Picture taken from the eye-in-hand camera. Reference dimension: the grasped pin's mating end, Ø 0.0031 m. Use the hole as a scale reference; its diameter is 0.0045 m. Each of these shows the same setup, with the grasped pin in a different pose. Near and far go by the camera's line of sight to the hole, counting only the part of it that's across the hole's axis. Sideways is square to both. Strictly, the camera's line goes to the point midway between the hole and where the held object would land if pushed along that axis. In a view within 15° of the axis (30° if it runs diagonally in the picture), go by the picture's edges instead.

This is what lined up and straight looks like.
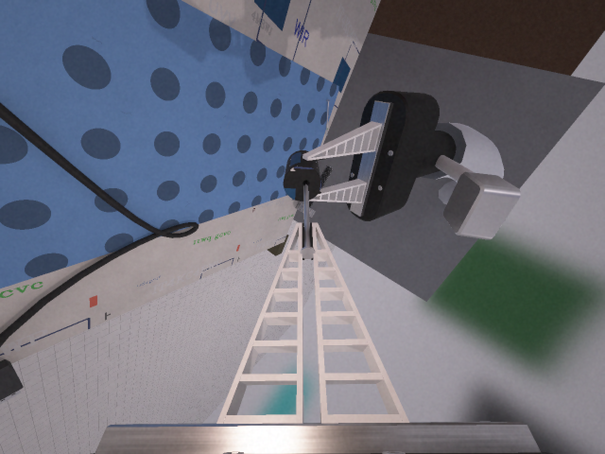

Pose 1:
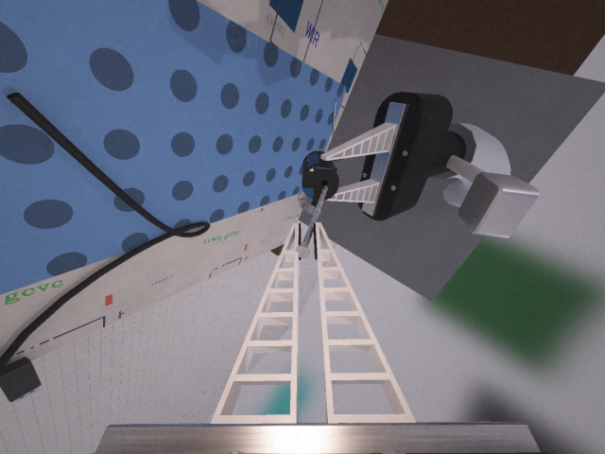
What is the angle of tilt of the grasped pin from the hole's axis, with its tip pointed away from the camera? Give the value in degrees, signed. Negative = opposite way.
3.8
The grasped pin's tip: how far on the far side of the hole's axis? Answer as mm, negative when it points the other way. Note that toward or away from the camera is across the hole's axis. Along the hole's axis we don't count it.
-0.3
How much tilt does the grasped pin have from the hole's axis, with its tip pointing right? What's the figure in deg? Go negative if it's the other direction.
12.6

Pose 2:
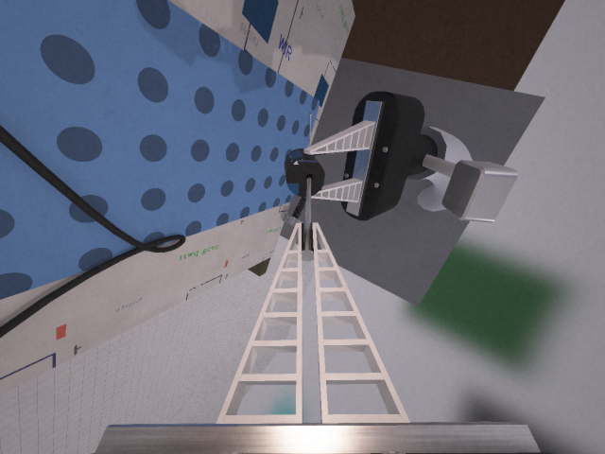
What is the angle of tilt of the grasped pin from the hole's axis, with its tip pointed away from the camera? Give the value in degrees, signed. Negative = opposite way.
-6.2
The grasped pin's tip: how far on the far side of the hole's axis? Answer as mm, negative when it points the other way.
-0.4
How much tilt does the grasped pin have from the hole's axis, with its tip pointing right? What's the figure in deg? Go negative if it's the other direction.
12.0

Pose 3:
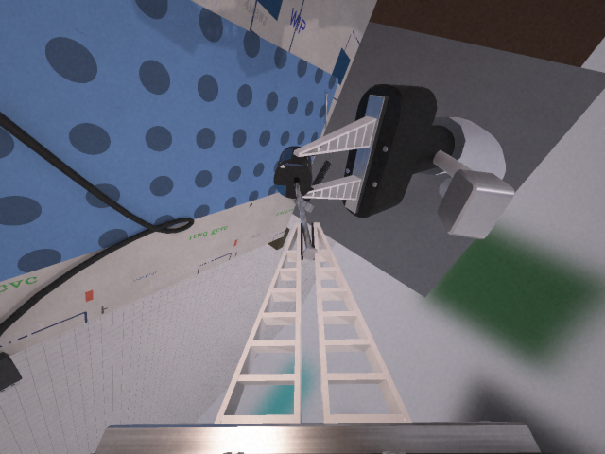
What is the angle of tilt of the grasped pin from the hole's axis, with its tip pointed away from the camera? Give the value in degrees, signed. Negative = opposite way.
0.7
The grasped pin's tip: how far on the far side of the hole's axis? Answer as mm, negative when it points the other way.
1.4
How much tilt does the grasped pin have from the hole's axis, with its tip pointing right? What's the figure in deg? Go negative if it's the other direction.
-6.9
